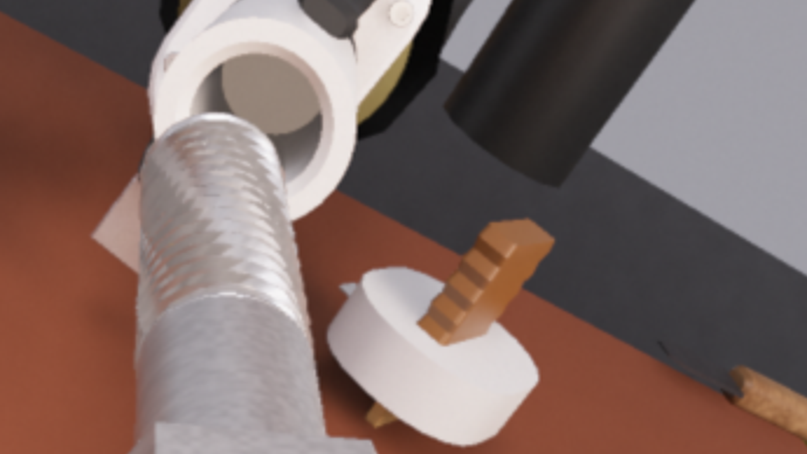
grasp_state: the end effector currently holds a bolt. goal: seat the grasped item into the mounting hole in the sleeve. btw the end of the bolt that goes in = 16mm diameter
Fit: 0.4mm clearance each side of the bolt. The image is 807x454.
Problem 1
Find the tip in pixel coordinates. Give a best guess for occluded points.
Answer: (212, 179)
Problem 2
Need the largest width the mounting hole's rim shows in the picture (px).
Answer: 140
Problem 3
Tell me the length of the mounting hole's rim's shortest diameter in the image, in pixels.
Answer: 134
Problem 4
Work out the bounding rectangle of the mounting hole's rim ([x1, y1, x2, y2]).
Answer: [187, 54, 322, 194]
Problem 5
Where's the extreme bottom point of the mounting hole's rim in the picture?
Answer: (254, 194)
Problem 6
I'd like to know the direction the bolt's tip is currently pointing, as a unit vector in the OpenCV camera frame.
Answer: [-0.05, -0.63, 0.77]
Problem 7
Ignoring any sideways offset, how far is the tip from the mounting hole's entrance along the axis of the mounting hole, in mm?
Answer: Can't tell exactly from nearly end-on: about 11 to 30 mm. A look from the side would help.
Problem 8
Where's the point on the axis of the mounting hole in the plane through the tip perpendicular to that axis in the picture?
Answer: (239, 158)
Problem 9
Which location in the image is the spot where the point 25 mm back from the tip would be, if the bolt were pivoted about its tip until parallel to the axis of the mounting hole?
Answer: (185, 231)
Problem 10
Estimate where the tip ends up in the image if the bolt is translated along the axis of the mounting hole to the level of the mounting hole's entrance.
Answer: (230, 143)
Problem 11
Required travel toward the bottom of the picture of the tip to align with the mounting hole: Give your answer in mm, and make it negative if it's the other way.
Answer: -2.2
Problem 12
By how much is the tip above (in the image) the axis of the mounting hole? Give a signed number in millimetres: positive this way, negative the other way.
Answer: -2.2
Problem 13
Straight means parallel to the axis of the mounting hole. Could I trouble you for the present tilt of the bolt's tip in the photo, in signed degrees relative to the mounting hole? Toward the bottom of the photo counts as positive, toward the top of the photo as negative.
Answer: -13°
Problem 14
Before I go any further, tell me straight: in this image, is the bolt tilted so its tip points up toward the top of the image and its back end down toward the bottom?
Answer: Yes
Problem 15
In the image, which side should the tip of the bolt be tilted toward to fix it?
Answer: Right
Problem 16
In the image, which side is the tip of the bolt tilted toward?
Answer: Left
